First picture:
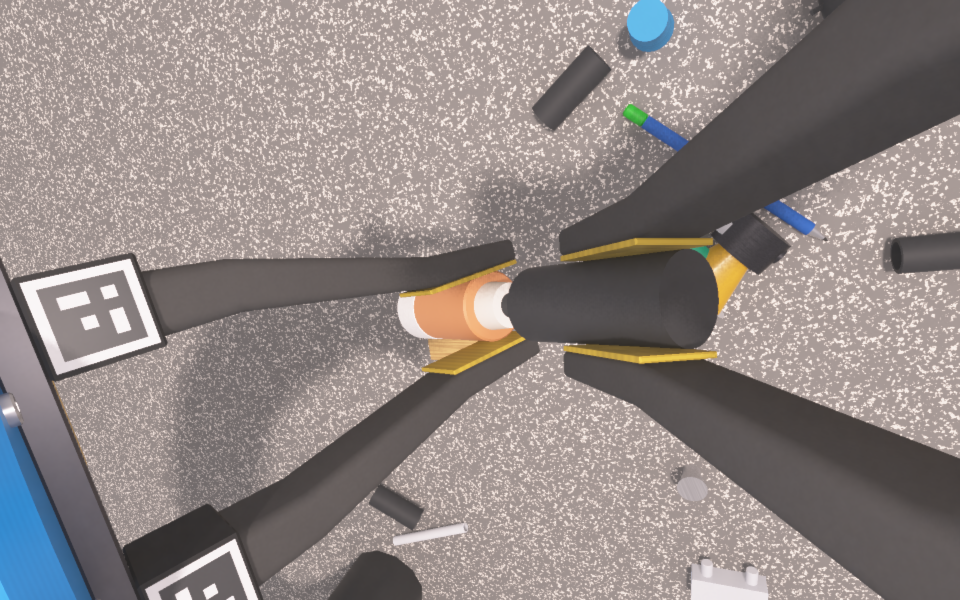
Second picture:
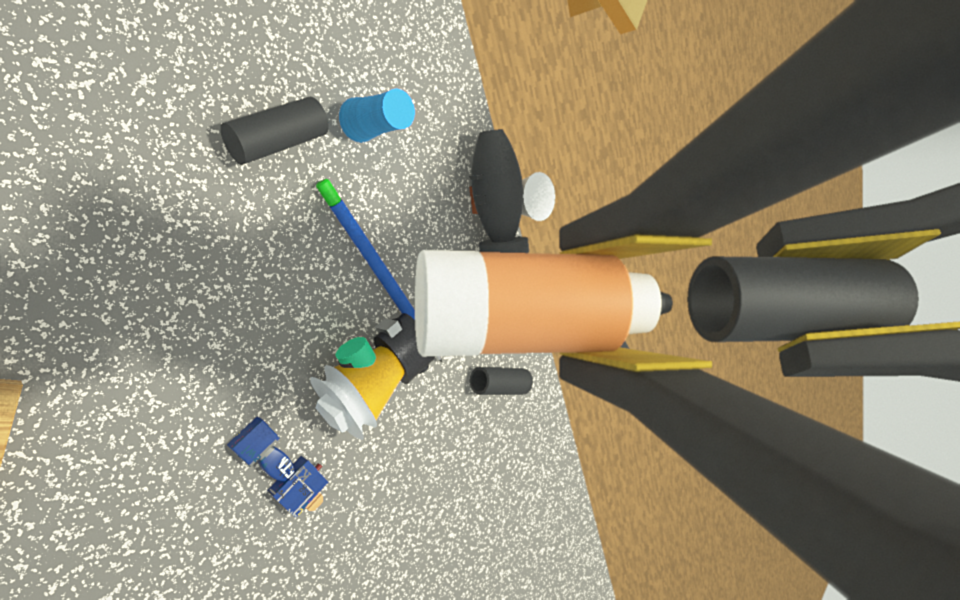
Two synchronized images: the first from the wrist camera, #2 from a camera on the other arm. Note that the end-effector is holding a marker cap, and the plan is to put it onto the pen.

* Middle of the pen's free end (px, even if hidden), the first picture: [523, 304]
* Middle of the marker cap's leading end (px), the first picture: [535, 304]
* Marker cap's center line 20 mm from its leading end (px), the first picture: [594, 302]
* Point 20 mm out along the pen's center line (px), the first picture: [577, 302]
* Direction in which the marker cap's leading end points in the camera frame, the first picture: [-0.58, 0.03, 0.82]
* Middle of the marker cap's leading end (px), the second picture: [711, 299]
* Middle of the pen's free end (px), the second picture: [667, 303]
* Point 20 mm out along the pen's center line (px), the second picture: [747, 303]
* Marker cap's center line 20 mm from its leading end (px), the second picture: [790, 299]
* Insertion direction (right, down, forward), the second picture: [-0.98, 0.00, -0.21]
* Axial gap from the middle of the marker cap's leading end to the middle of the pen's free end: 8.6 mm
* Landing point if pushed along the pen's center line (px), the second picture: [675, 299]
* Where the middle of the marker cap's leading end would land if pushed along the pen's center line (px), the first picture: [514, 305]

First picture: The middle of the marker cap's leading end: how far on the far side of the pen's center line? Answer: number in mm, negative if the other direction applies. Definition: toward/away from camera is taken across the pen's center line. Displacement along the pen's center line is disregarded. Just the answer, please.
-3.1
